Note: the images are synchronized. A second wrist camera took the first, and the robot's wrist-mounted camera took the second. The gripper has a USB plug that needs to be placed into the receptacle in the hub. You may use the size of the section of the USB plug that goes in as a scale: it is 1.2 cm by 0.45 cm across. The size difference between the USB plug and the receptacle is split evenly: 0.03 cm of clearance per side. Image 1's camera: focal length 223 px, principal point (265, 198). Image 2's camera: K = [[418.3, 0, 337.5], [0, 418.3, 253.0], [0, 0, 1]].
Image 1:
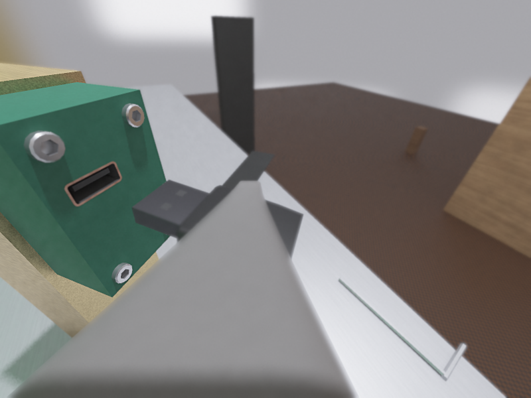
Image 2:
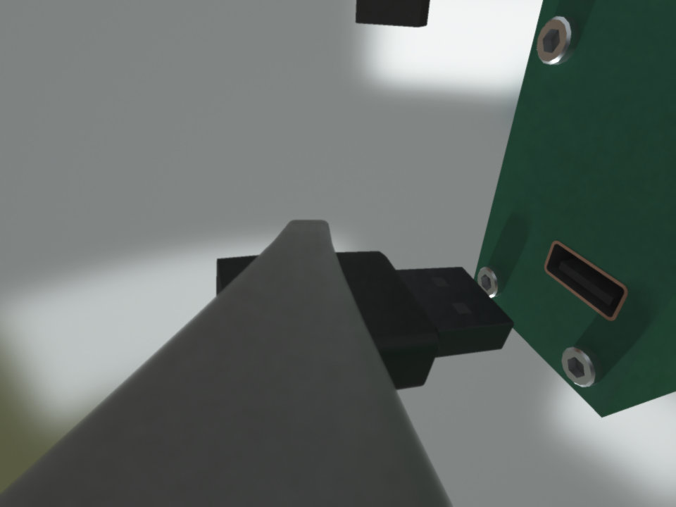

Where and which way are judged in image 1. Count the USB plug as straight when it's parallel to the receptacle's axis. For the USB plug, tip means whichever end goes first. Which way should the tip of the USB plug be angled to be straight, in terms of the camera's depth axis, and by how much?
Away from the camera, 7°
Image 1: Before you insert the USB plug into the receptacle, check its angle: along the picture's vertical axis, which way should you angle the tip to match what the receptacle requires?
Down
